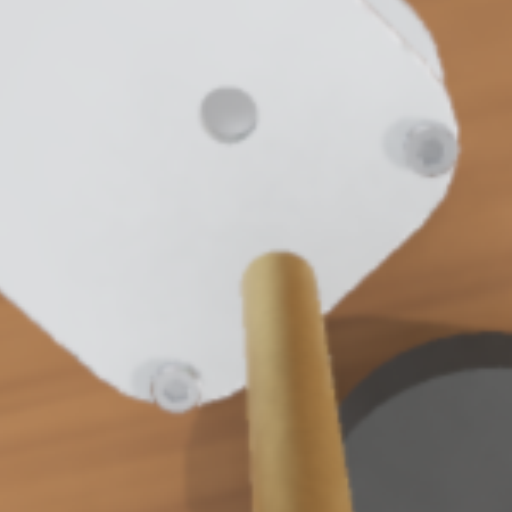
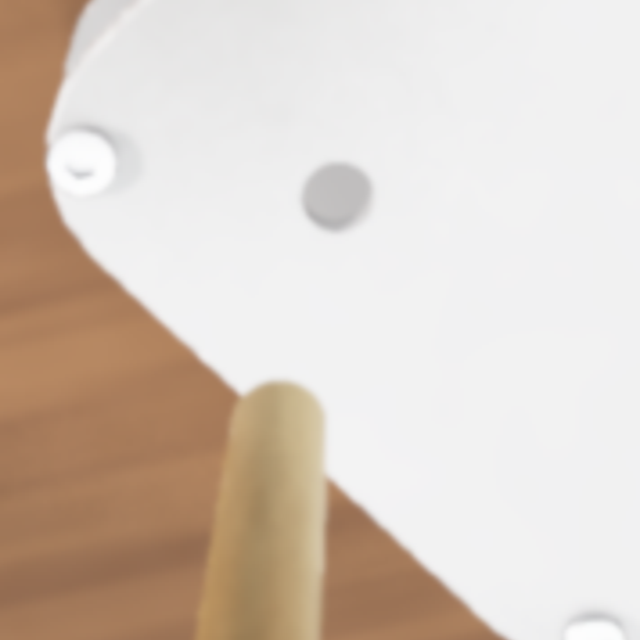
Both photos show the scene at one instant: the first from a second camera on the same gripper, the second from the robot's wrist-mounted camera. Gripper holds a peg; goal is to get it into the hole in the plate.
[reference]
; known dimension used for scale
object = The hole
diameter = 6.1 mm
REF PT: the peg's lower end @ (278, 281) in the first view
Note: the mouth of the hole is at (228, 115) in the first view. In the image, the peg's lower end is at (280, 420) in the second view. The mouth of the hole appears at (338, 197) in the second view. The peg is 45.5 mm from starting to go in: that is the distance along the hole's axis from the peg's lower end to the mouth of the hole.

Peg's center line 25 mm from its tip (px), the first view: (296, 454)
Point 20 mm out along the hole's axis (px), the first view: (217, 176)
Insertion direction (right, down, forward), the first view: [0.01, -0.38, 0.92]
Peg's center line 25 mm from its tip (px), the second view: (263, 591)
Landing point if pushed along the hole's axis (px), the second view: (262, 195)
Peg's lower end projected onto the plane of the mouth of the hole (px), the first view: (289, 116)
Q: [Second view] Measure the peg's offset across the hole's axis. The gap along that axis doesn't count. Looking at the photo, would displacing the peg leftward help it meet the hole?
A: No
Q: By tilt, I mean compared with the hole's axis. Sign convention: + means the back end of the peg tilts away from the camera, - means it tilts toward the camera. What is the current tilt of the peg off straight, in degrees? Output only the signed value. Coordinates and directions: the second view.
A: -4
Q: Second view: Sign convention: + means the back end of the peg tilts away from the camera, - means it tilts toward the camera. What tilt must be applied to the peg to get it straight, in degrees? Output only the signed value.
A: +4
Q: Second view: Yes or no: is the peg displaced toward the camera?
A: Yes
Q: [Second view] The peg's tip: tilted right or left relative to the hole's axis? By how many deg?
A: Right, 3°
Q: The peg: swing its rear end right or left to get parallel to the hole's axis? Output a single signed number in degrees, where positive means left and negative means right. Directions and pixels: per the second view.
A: -3
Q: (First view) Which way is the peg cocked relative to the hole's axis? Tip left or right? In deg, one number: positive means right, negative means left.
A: -4
